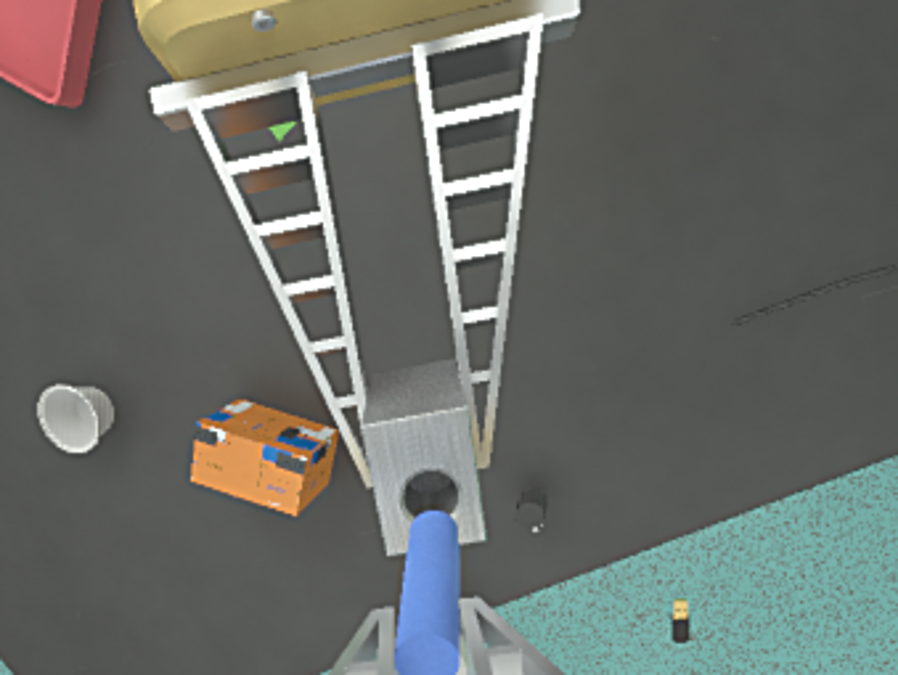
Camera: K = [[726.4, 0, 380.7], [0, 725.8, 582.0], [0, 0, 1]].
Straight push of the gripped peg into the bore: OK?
No. Swing the gripped peg's back end 3° right and 3° toward the camera, pivoting on its leading end. Move the gripped peg 3.3 mm toward the camera. Then guide it straight in.
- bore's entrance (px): [431, 498]
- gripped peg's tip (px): [434, 533]
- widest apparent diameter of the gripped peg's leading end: 49 px
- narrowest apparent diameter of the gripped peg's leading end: 44 px
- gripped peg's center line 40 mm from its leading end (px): [428, 641]
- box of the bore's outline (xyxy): [403, 472, 459, 524]
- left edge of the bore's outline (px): [403, 500]
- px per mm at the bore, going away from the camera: 4.2
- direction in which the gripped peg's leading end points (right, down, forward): [0.09, -0.50, 0.86]
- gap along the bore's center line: 12.1 mm
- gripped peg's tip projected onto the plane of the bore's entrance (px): [432, 512]
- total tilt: 5°
